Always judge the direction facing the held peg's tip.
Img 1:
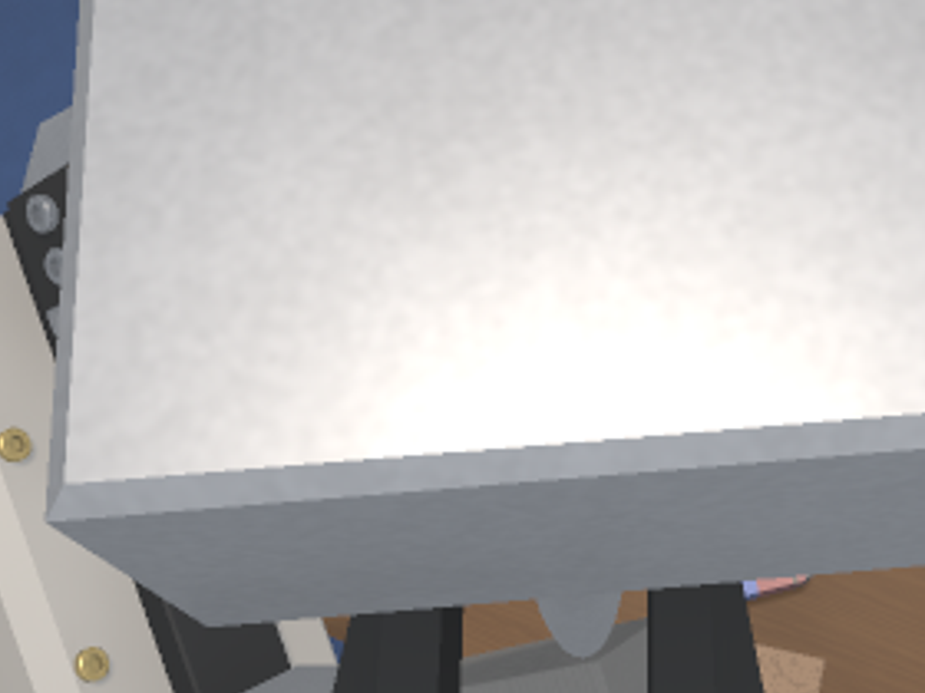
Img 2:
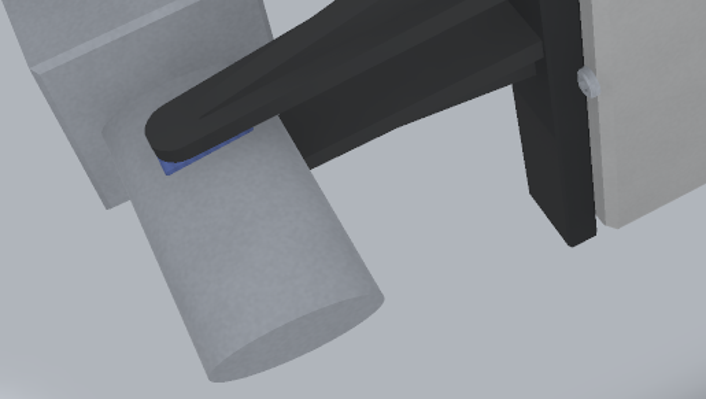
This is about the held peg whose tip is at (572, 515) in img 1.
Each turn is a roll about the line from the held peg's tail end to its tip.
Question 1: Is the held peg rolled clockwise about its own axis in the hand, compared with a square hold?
yes
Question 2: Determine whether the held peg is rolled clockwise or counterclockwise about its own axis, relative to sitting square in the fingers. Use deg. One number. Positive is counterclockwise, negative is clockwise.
-5
